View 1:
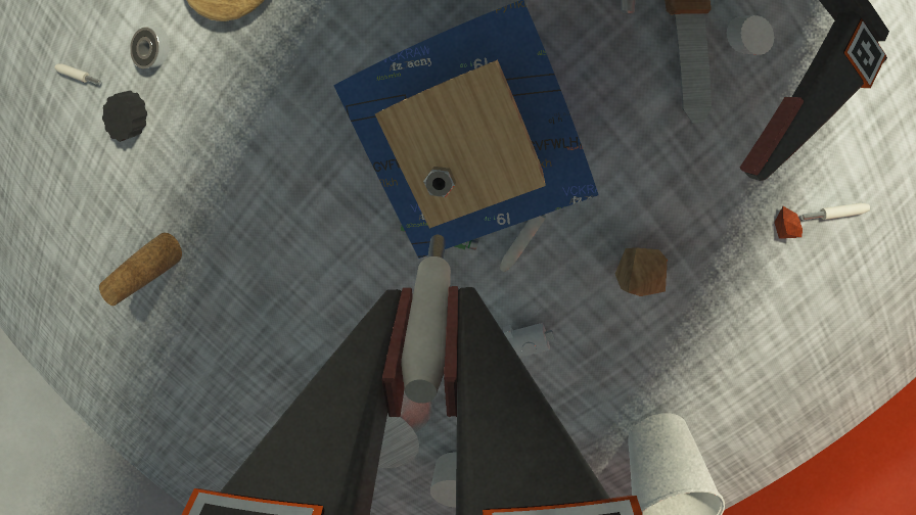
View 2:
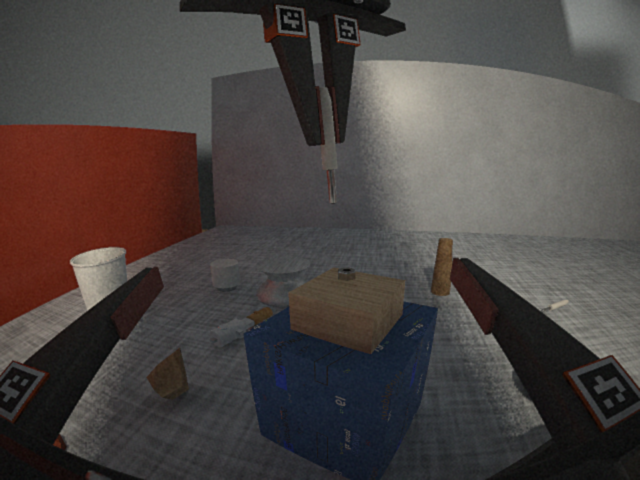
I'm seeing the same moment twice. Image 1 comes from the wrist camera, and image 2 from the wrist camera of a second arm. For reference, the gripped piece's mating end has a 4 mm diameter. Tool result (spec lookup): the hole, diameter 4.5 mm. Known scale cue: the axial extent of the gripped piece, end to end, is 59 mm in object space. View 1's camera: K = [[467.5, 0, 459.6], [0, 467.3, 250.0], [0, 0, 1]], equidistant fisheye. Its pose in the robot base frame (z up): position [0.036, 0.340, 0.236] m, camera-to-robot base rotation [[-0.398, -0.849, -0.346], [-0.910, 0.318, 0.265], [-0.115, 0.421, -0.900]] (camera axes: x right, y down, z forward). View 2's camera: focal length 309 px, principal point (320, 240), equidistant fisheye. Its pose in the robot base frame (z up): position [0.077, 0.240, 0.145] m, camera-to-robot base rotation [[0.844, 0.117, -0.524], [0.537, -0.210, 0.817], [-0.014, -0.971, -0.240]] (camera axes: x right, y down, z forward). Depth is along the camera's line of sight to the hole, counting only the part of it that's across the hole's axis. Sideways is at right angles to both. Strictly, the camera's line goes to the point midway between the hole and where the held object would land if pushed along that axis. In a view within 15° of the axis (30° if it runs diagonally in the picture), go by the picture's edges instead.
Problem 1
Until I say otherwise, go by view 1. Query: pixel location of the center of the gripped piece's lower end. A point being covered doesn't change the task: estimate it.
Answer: (437, 240)

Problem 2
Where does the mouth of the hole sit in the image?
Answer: (438, 183)

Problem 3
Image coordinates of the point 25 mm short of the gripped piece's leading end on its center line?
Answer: (432, 285)

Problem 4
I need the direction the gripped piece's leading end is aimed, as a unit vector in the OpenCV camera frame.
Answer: [0.00, -0.41, 0.91]

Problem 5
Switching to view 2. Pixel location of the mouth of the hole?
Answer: (346, 270)

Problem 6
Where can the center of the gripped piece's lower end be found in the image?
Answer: (333, 203)

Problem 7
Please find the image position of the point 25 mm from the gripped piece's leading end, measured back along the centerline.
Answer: (328, 155)

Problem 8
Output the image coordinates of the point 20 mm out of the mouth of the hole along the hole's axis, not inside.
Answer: (347, 234)

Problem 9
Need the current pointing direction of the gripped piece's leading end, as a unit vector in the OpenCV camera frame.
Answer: [0.10, 0.95, 0.31]

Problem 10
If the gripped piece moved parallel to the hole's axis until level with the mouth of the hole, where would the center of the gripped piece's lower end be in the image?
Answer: (333, 269)

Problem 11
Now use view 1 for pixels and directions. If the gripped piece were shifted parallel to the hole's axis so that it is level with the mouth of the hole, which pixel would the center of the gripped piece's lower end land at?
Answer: (455, 197)

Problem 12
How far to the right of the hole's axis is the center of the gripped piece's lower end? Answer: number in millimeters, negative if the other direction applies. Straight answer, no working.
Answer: 6.8

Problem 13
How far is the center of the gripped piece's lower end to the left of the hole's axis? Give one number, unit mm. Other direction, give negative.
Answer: -6.8

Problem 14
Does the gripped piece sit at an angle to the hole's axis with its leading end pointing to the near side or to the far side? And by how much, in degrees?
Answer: 3.5 degrees to the far side

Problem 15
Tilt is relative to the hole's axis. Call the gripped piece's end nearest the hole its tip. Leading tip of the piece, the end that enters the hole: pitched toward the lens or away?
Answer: Away

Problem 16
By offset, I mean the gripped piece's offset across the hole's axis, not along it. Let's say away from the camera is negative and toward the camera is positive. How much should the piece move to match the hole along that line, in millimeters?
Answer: +1.9 mm

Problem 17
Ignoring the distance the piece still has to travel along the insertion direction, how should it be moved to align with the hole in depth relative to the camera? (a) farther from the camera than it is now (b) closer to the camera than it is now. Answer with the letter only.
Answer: b
